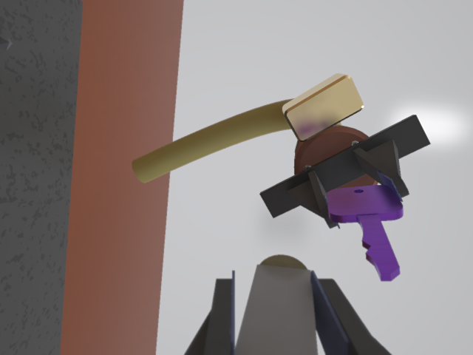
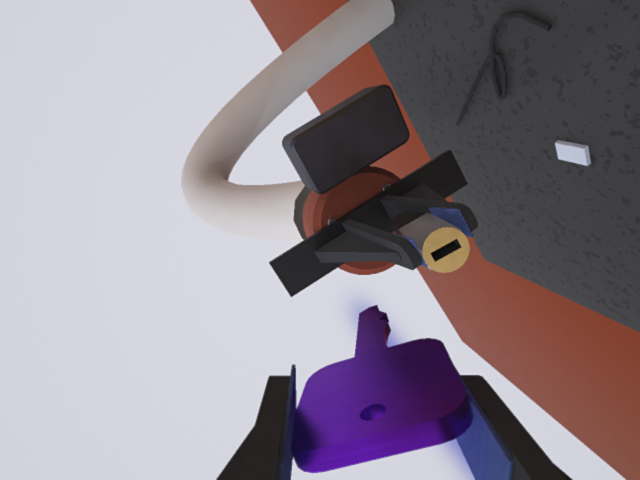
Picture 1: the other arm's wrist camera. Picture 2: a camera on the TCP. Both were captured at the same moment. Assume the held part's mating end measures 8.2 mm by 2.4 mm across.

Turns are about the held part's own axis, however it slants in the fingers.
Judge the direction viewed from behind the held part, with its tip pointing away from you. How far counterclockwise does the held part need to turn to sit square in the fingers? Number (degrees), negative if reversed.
-20
